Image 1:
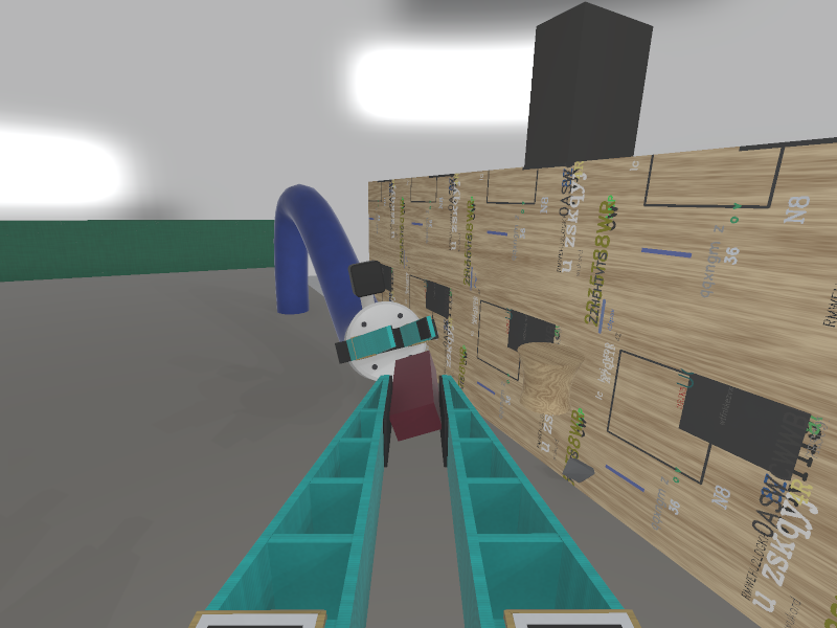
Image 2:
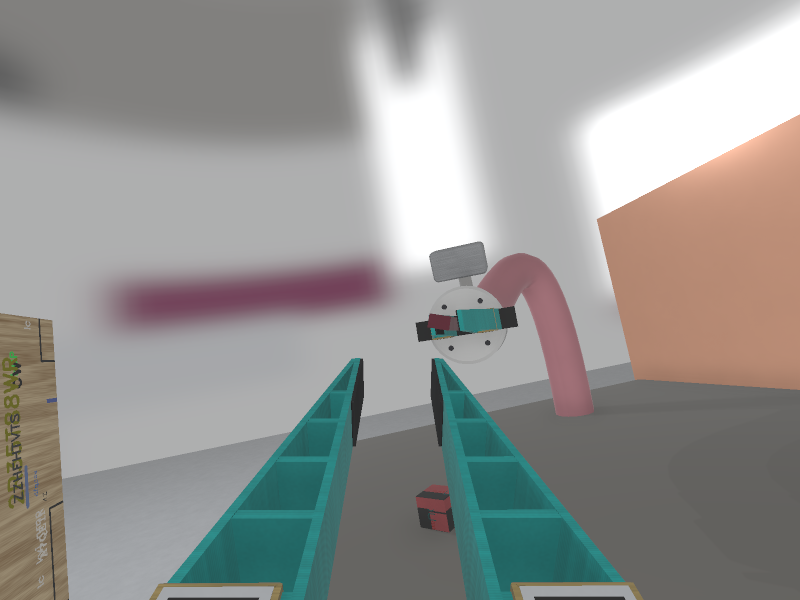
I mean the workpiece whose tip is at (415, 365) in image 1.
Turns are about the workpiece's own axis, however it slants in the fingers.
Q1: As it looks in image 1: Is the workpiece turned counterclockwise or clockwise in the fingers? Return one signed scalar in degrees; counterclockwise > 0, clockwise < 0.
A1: 18
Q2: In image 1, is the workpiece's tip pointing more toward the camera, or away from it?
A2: Away
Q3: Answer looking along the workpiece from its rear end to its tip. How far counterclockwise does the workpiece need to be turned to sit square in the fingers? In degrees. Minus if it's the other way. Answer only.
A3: -18
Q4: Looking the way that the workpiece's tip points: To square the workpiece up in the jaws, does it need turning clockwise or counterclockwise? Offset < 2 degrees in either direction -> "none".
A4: Clockwise
